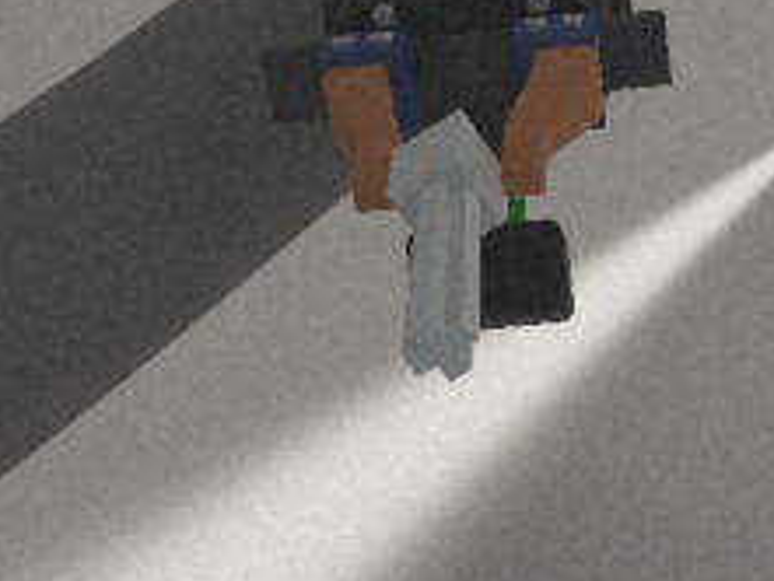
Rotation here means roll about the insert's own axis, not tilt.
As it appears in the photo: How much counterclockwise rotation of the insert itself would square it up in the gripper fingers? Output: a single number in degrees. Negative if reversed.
-26
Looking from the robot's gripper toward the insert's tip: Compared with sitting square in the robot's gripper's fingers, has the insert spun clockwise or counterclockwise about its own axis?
Clockwise
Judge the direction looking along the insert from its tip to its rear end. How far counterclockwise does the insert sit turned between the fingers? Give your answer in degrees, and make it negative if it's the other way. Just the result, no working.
26
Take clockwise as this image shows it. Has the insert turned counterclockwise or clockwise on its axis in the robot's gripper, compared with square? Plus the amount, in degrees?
26° counterclockwise
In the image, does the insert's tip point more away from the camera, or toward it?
Toward
